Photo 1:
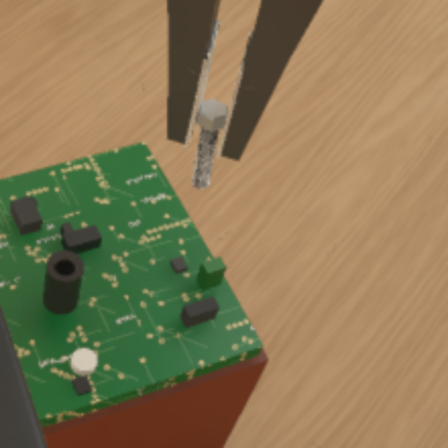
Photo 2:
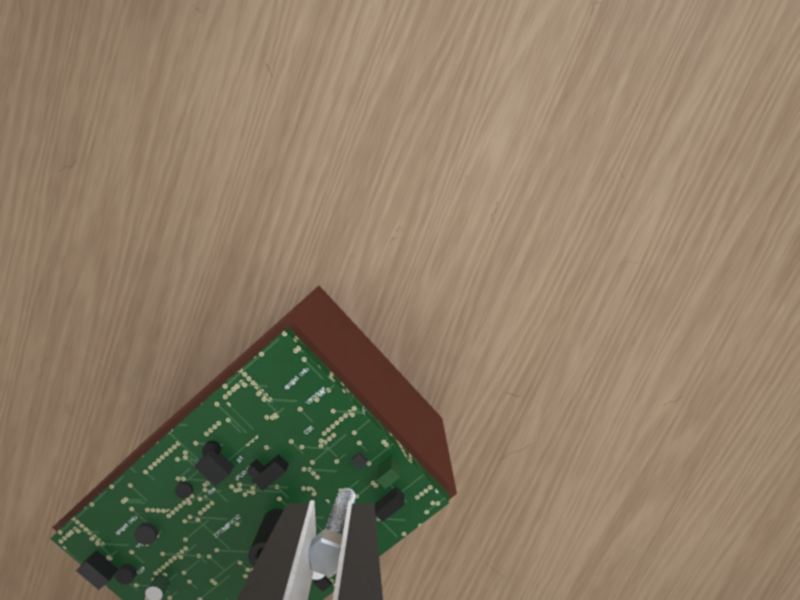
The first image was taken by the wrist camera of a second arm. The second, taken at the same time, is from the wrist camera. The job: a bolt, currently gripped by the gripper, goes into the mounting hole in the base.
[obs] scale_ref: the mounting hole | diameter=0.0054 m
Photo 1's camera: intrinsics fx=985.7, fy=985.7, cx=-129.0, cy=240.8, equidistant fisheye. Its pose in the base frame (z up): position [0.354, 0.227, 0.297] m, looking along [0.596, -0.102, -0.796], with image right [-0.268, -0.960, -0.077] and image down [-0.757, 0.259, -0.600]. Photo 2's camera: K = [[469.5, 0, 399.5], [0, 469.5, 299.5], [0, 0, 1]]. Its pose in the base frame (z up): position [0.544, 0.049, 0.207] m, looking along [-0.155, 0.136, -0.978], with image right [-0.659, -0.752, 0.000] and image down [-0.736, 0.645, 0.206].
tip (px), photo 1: (199, 183)
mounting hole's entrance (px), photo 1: (65, 265)
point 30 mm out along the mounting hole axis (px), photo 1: (74, 194)
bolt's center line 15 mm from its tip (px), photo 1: (207, 141)
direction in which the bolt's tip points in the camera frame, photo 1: [0.09, 0.69, 0.71]
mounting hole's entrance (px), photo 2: (264, 557)
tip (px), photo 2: (346, 496)
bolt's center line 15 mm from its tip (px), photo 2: (335, 528)
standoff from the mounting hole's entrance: 13.6 mm
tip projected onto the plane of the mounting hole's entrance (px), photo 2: (351, 468)
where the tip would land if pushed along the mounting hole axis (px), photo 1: (191, 214)
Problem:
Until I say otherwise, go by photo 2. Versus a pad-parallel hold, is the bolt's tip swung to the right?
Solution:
yes
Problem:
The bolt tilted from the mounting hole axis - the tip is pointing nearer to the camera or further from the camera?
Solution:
further
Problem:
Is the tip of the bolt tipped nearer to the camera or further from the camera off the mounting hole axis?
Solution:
further
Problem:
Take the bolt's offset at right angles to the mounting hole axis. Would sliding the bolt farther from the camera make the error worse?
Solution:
No
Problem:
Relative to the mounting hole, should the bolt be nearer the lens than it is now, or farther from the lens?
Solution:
Farther
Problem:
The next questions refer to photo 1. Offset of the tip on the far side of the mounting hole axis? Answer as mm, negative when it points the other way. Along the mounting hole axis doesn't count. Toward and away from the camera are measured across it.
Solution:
27.0
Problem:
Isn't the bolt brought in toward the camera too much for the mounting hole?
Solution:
No
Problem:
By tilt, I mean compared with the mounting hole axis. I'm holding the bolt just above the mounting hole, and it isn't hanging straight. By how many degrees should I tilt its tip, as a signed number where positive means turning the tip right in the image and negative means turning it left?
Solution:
-3°
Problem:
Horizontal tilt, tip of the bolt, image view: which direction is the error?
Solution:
Right
